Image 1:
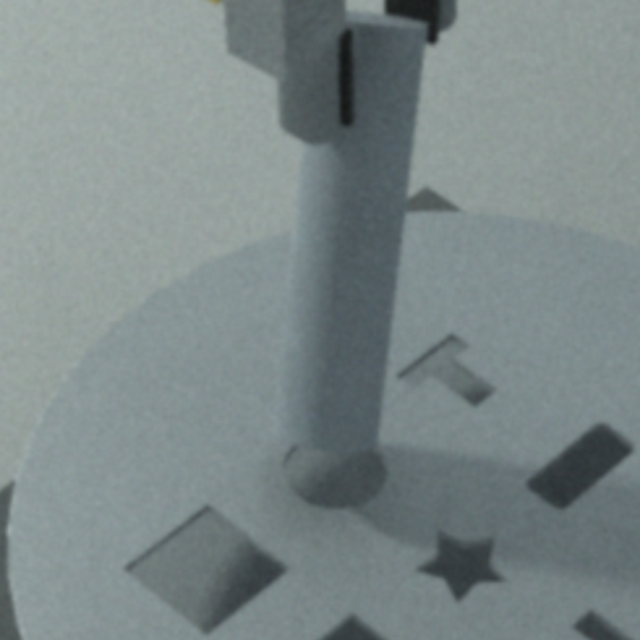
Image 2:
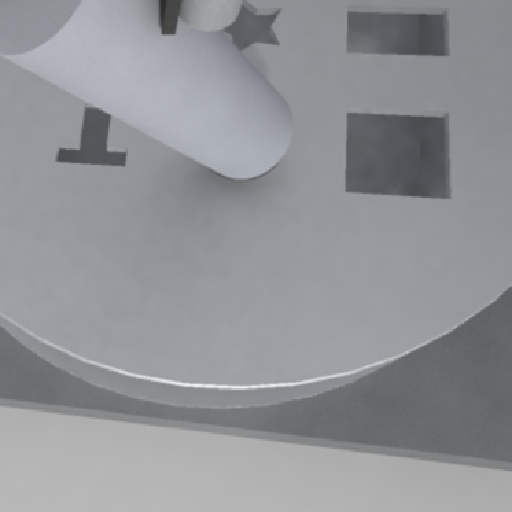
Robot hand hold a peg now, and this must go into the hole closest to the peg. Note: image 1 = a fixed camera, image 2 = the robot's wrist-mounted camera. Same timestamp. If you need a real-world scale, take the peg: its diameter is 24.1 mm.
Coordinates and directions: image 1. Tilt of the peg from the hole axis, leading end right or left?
Left
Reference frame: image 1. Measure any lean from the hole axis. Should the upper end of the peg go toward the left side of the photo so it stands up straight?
Yes
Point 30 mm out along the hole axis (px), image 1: [339, 379]
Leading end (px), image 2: [246, 133]
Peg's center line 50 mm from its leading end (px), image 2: [163, 69]
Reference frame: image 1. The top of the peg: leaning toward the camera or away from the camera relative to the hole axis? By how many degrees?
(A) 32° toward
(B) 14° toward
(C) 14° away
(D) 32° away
D
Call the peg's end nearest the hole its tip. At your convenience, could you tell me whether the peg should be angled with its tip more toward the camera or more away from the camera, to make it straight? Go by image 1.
Away
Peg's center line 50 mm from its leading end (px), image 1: [349, 218]
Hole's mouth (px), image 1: [335, 469]
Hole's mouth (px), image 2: [240, 142]
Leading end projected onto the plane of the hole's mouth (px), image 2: [241, 152]
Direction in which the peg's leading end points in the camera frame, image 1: [-0.12, 0.91, 0.39]
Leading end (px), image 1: [325, 436]
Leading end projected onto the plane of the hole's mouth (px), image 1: [324, 462]
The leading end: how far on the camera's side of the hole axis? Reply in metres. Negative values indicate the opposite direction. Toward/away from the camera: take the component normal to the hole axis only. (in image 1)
-0.002
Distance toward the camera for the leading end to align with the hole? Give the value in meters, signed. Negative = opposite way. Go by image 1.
0.002
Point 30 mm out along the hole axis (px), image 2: [261, 68]
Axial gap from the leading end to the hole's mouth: 0.009 m
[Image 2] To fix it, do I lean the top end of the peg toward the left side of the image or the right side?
Right side
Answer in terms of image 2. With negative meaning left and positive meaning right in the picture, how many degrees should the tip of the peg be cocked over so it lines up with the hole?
-22°
